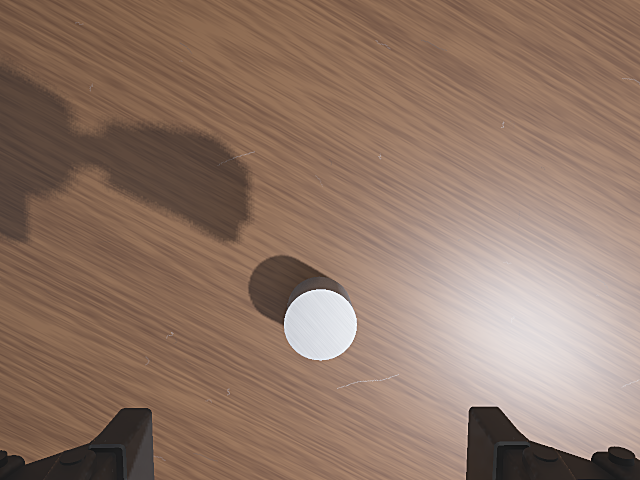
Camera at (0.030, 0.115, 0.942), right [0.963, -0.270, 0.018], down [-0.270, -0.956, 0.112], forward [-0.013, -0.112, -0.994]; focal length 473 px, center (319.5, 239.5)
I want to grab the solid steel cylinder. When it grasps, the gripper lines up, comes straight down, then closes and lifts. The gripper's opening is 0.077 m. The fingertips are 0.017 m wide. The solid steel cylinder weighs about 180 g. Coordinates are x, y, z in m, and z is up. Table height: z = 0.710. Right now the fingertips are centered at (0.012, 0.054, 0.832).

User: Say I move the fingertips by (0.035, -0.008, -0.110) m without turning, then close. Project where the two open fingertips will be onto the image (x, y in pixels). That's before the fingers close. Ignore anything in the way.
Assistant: (305, 315) and (466, 315)

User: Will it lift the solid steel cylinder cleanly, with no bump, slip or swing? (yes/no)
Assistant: no

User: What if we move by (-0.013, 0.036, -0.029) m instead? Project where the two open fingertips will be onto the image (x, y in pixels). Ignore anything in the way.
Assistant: (105, 294) and (363, 293)

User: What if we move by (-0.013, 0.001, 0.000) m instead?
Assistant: (103, 457) and (416, 455)

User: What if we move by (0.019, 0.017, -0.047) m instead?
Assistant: (239, 311) and (465, 311)

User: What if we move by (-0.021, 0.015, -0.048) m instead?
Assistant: (127, 345) and (352, 345)
